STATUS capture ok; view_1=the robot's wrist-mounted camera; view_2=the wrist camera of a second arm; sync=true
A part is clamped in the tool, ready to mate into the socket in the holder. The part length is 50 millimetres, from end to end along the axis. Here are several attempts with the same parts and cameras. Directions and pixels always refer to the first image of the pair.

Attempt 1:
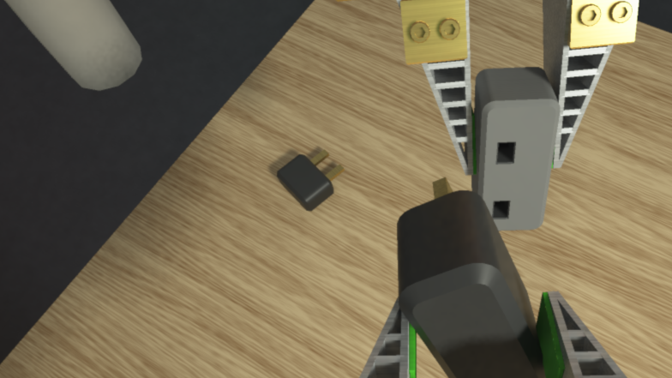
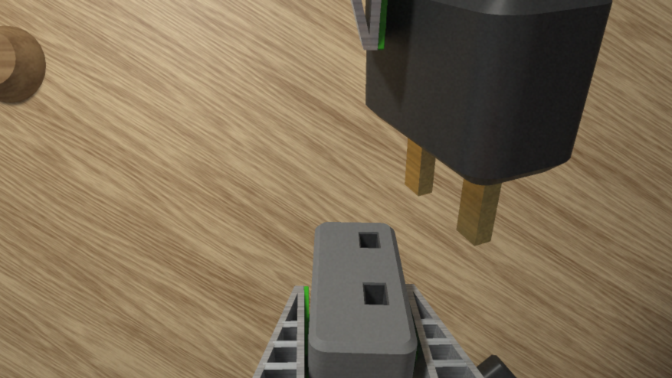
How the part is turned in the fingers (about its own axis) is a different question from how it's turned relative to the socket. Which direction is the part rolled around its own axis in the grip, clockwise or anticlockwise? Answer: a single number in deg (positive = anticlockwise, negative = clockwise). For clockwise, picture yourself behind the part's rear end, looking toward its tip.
23
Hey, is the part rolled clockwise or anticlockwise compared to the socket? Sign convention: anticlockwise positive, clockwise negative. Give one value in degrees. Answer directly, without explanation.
23
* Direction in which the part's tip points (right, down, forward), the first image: [-0.03, -0.62, 0.79]
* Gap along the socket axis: 15.7 mm

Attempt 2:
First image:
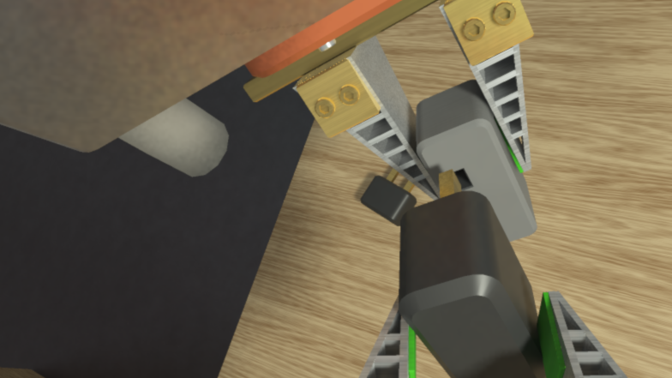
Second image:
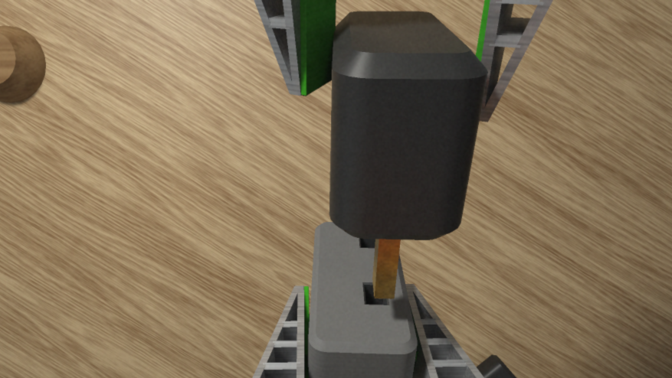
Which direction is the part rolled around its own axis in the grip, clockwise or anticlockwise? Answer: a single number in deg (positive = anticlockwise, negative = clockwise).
23
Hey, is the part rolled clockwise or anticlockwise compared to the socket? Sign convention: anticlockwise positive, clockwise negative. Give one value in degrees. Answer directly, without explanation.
-1
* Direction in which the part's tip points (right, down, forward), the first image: [0.01, -0.69, 0.72]
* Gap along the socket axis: 7.2 mm

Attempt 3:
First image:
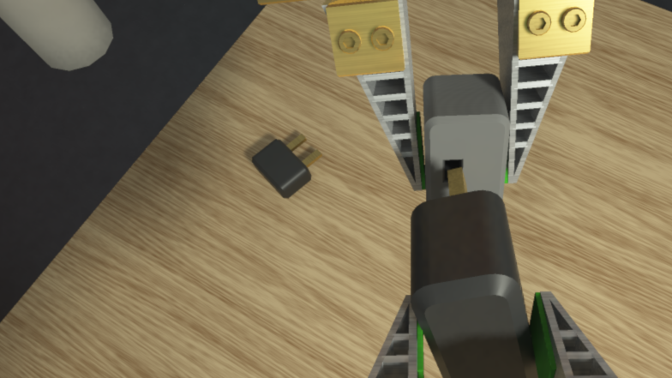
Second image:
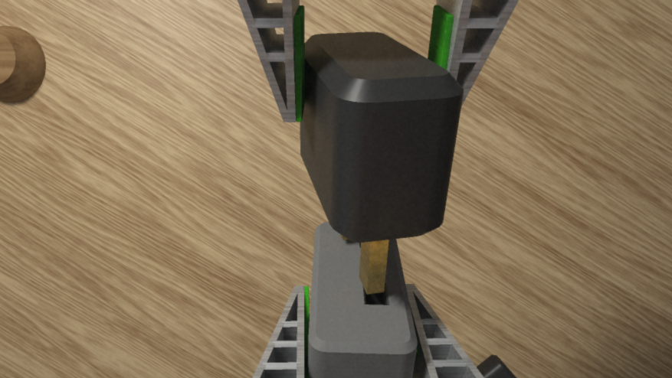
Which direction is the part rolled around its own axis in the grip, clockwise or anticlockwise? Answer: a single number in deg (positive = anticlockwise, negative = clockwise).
13
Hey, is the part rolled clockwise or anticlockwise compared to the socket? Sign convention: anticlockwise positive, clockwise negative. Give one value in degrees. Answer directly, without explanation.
13
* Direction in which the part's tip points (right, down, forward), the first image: [0.01, -0.69, 0.72]
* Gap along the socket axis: 1.4 mm

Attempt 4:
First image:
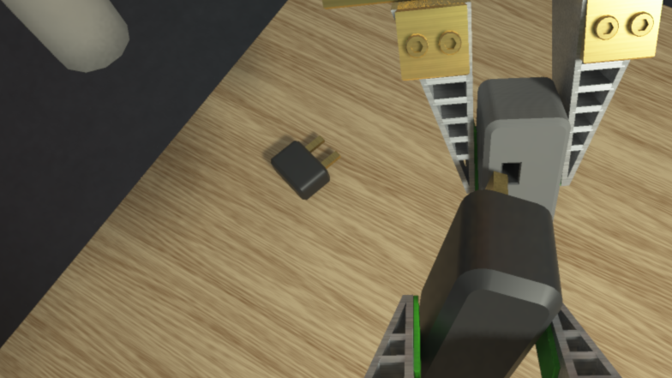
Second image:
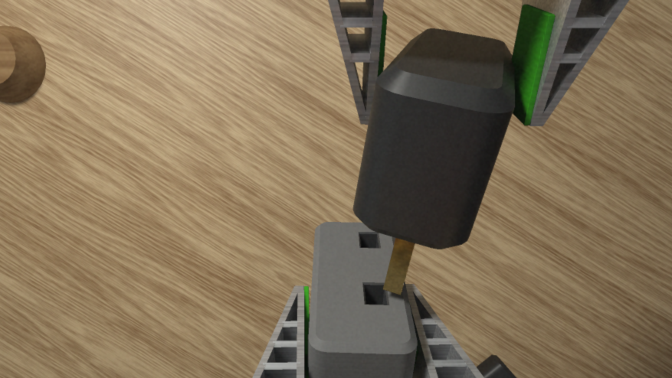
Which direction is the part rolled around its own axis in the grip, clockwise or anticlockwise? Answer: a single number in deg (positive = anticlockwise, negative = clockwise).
-18
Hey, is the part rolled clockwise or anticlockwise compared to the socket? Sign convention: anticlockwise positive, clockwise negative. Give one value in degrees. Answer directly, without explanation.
-18
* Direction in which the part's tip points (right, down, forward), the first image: [0.12, -0.66, 0.74]
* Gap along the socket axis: 2.0 mm

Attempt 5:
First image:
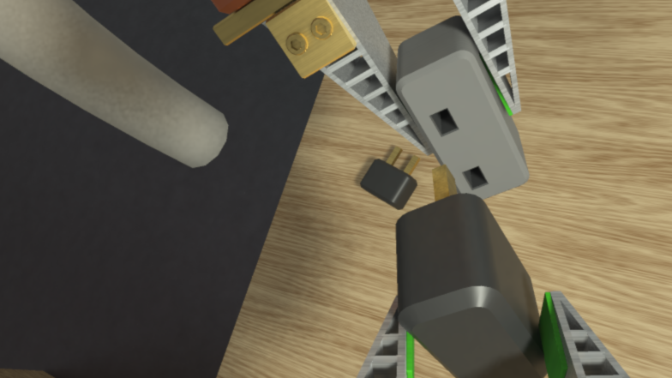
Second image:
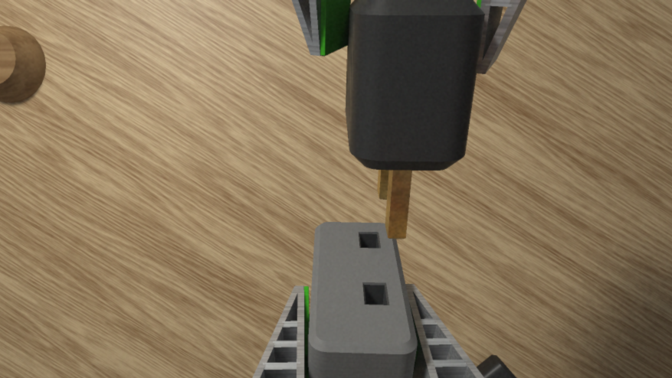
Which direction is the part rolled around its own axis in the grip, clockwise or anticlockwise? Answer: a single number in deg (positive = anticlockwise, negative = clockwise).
25
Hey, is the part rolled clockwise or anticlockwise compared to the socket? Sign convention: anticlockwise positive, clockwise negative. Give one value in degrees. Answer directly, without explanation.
0
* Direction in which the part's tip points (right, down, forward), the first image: [-0.04, -0.75, 0.66]
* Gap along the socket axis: 10.7 mm
